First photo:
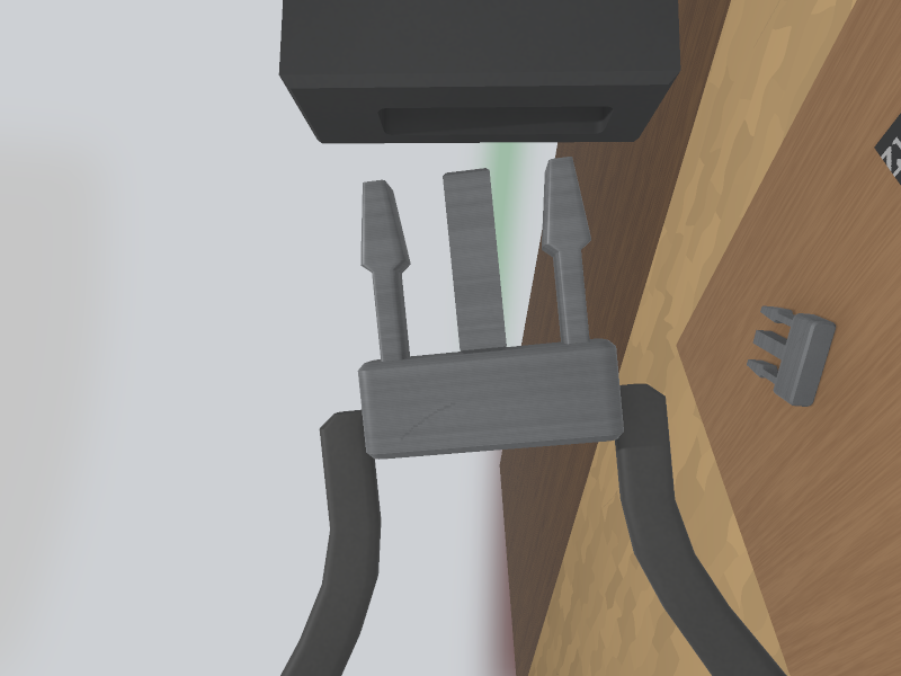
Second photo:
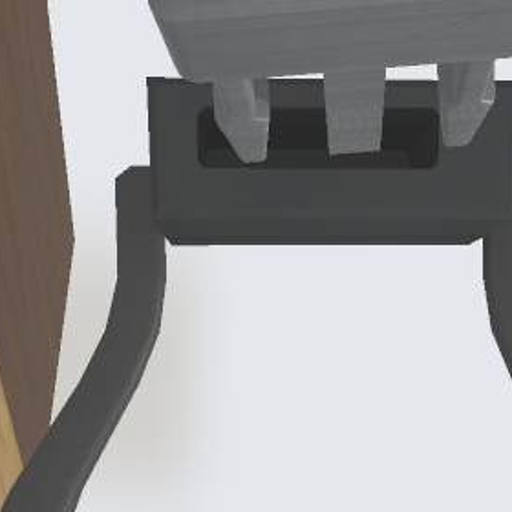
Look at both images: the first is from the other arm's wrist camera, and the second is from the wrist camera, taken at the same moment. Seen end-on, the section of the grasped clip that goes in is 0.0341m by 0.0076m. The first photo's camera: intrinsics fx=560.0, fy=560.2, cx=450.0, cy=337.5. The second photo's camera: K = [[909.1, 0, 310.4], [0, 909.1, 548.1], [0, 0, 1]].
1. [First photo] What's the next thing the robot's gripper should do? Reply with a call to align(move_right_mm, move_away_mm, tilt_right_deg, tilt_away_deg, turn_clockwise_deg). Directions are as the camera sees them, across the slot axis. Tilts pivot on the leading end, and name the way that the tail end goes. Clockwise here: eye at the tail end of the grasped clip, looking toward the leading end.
align(4.0, 0.3, -6, -8, 3)
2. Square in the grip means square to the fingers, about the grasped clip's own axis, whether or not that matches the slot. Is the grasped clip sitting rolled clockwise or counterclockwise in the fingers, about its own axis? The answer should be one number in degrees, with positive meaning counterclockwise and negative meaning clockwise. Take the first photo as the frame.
3
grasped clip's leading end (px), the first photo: [467, 176]
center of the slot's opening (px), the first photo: [493, 121]
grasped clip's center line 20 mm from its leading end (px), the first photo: [480, 308]
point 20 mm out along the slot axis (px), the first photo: [493, 248]
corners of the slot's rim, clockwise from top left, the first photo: [376, 108], [615, 106], [602, 133], [385, 135]
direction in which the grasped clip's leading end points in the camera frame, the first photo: [-0.10, -0.99, -0.02]
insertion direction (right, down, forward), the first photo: [0.01, -0.99, 0.12]
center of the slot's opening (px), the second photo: [318, 138]
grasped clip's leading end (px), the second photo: [353, 125]
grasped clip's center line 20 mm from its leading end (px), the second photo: [352, 52]
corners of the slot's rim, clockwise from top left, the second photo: [195, 105], [439, 107], [438, 169], [197, 168]
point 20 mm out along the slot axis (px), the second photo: [330, 98]
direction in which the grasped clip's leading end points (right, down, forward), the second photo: [0.05, -0.06, 1.00]
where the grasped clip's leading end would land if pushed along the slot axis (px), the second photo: [346, 140]
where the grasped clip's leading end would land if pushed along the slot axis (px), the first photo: [467, 120]
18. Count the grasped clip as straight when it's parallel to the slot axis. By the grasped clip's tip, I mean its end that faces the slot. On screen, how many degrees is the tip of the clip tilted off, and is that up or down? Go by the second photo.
8°, down
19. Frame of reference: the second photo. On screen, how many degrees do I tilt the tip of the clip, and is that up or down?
8°, up
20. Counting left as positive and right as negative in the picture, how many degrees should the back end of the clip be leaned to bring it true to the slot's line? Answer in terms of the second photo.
-6°
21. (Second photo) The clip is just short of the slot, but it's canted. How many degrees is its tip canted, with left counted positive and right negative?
-6°
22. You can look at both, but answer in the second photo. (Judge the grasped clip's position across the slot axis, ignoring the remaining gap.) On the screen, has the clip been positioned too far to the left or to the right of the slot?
It has been positioned too far to the right.
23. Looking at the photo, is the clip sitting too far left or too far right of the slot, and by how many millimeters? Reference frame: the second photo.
Too far right, 4 mm
